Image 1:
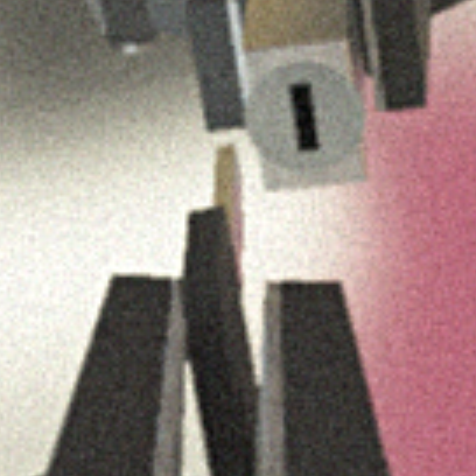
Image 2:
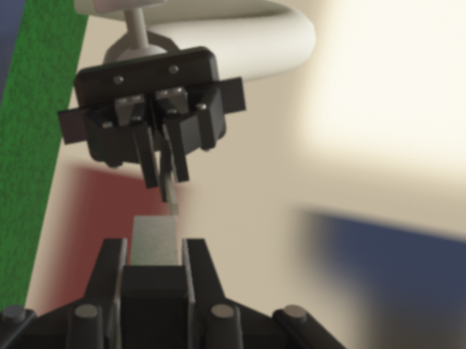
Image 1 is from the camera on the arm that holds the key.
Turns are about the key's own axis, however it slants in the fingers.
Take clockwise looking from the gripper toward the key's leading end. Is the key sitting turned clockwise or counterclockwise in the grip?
Counterclockwise
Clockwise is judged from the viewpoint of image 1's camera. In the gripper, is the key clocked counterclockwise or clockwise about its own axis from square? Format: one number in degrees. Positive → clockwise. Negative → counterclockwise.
-11
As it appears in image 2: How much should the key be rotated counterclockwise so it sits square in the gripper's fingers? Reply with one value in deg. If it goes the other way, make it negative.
11
